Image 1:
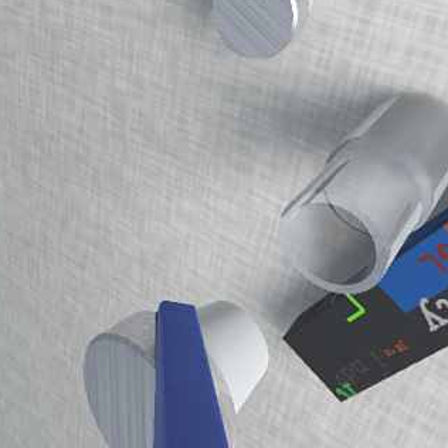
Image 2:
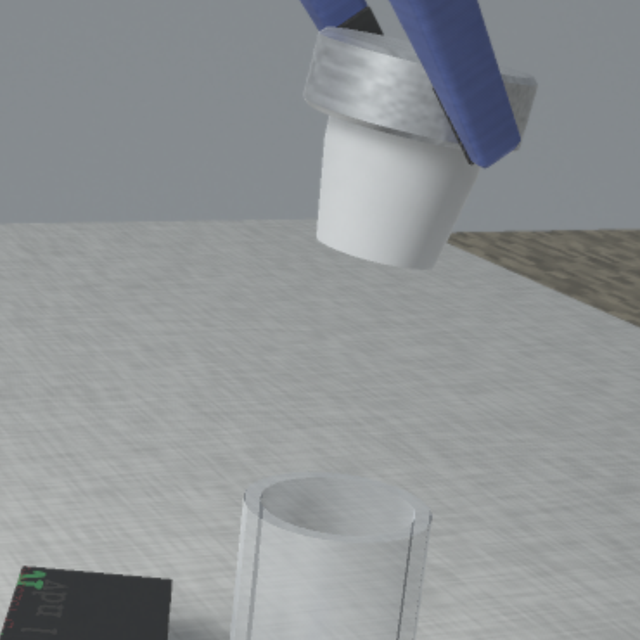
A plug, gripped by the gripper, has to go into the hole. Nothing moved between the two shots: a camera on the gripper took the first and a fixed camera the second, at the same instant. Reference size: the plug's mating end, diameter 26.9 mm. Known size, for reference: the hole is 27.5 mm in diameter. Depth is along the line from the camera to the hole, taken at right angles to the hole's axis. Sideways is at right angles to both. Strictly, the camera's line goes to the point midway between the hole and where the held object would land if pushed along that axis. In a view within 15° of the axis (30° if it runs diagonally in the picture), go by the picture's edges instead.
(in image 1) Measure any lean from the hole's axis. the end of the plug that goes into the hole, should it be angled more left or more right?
left
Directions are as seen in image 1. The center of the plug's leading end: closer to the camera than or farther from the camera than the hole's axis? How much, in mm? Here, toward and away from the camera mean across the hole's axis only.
8.7 mm farther
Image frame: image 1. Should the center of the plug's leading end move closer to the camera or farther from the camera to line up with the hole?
Closer
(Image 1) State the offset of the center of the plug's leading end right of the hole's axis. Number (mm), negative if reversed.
-3.6
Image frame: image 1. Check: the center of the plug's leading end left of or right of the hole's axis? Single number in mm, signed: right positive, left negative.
-3.6
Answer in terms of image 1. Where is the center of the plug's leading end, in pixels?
[233, 339]
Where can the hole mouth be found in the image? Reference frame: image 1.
[330, 244]
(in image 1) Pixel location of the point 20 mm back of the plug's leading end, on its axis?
[181, 381]
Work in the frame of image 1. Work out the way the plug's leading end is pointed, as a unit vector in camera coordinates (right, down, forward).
[0.70, -0.23, 0.67]
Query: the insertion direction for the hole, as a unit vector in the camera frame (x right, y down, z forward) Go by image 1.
[0.60, -0.32, 0.73]
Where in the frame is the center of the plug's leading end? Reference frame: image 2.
[375, 250]
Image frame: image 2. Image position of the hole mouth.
[337, 505]
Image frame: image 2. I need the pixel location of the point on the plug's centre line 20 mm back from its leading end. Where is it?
[406, 138]
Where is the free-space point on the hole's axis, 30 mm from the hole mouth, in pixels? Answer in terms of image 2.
[356, 343]
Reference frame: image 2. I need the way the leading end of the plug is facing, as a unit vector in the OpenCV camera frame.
[-0.22, 0.93, 0.30]
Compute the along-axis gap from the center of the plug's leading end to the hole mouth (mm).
44.4
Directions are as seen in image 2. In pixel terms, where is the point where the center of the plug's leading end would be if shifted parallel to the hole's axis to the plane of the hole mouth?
[347, 488]
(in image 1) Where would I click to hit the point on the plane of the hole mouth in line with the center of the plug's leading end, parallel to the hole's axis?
[306, 253]
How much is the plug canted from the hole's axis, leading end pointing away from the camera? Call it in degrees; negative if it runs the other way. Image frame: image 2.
-2
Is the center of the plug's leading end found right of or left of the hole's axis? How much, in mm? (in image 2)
1.4 mm right
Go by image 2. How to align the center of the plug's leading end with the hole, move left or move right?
Left
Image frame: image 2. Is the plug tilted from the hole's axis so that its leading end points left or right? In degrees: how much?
8 degrees left
